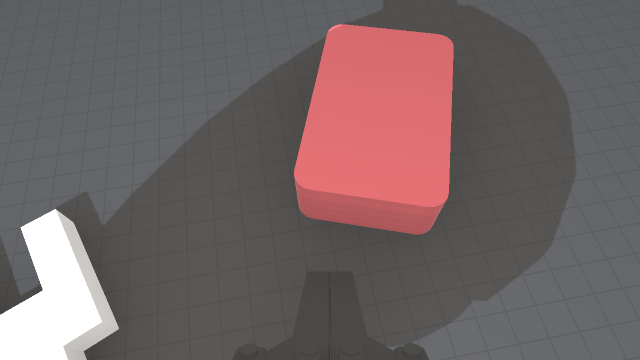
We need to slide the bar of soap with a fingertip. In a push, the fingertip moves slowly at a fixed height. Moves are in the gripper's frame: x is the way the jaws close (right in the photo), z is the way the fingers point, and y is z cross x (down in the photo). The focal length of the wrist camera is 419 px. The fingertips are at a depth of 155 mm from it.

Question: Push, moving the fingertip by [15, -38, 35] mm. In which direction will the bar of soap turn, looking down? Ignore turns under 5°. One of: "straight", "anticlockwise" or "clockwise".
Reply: straight

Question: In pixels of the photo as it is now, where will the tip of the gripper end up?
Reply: [364, 173]

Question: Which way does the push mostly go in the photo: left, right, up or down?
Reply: up

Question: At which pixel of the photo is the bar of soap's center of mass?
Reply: [377, 122]
